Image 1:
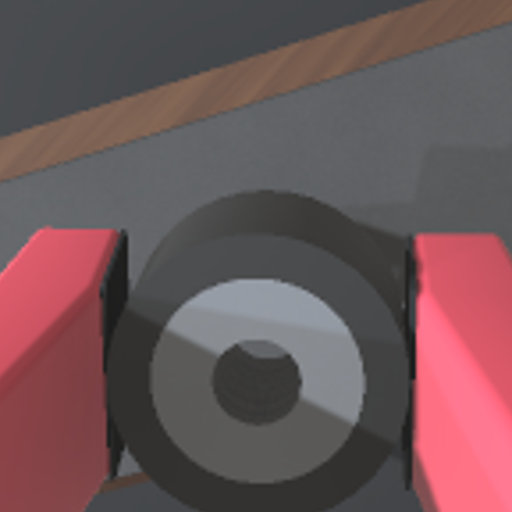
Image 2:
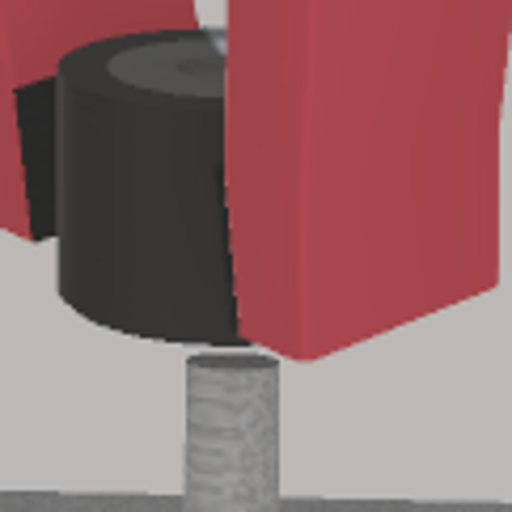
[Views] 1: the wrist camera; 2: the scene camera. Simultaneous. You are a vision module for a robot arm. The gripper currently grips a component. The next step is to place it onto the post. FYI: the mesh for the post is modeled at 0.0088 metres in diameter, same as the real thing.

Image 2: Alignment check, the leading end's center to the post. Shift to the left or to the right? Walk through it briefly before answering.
Leading end at (220, 294), post at (232, 361)
Gap along the axis ≈ 6.6 mm
Pushed straight on, it lands at (220, 365)
Its miss has a component of 12.9 px to the left
Scale that way ≈ 10.74 px/mm
Offset = 12.9 / 10.74 = 1.2 mm
=> right

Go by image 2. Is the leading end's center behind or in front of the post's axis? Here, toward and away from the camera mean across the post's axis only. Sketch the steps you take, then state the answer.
Image 2: leading end at (220, 294), post at (232, 361)
Image 1: leading end at (268, 320), post at (271, 291)
Let g be the gap along the axis, d the offset away from image 2's camera, and s the offset to the right in image 2
s ≈ -1.2 mm
In image 2 it looks 6.1 mm out along the axis: 0.98 g + 0.19 d = 6.1
In image 1 it looks 1.9 mm across the axis (right is positive): -1.0 d - 0.05 s = 1.9
Solving: g = 6.6 mm, d = -1.8 mm
=> in front

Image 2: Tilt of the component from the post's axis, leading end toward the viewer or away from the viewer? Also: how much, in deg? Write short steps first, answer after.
If it were straight, the component would be seen about 80° from end-on
It's seen about 72° from end-on
Its tail end leans 80 - 72 = 8° toward the viewer, so its leading end points away from the viewer
=> 8° away

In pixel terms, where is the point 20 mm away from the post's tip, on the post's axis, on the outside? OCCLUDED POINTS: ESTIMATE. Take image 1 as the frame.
(239, 326)

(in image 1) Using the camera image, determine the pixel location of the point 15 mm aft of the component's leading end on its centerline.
(260, 361)

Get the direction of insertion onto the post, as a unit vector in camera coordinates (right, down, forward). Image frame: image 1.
[0.22, -0.15, 0.96]

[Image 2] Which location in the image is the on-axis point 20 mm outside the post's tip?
(235, 149)

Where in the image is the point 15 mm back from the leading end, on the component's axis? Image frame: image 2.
(223, 139)

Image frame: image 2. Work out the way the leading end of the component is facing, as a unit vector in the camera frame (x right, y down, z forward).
[0.00, 0.98, 0.20]

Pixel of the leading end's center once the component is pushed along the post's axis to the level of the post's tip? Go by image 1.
(277, 309)

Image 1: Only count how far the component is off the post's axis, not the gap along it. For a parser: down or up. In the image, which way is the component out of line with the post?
down

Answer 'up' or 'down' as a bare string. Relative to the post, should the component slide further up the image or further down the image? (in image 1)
up
